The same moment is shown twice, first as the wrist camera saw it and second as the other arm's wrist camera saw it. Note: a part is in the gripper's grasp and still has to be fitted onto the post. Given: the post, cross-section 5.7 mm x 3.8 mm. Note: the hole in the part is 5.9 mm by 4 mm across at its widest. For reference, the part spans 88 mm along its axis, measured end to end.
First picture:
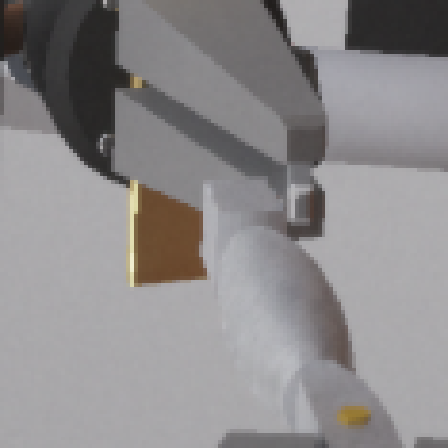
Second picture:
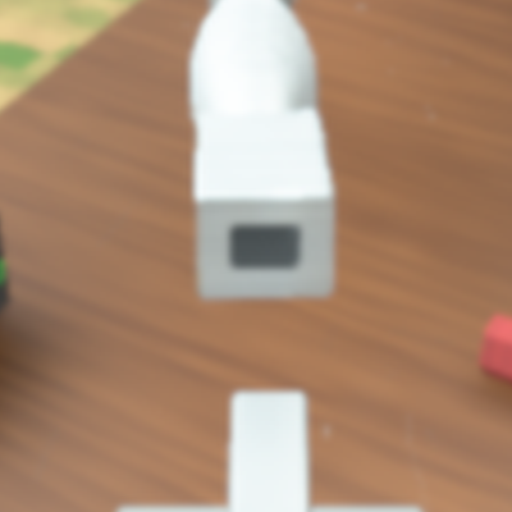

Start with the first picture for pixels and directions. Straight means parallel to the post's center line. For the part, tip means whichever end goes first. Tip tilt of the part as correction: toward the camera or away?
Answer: As correction, the tip should be tilted 2° toward the camera.

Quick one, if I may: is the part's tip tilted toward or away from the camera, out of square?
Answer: Away

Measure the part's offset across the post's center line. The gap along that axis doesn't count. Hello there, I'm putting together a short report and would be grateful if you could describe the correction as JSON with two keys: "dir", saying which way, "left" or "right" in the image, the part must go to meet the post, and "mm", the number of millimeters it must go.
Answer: {"dir": "right", "mm": 10.0}

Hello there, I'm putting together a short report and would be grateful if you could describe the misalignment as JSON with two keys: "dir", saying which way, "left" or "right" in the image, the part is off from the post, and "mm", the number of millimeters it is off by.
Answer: {"dir": "left", "mm": 10.0}

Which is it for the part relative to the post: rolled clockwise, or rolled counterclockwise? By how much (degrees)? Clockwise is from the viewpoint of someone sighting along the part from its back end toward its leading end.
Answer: 0 deg

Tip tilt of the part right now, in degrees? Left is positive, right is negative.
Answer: +9°
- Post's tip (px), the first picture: (301, 206)
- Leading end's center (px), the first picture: (234, 217)
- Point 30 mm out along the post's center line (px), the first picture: (307, 280)
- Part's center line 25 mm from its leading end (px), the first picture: (260, 273)
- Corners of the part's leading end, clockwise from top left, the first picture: (203, 179), (266, 176), (264, 254), (201, 258)
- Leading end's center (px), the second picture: (264, 246)
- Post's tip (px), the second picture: (269, 404)
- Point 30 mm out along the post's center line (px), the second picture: (269, 186)
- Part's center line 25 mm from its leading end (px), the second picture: (257, 128)
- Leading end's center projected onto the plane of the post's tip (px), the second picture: (264, 297)
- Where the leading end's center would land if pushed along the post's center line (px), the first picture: (235, 203)

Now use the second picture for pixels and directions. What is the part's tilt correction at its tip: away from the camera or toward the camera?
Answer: The tip needs 9° away from the camera.

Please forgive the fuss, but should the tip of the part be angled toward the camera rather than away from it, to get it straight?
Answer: No

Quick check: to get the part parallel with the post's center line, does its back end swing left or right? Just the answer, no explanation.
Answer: Right

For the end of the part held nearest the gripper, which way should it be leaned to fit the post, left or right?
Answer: right
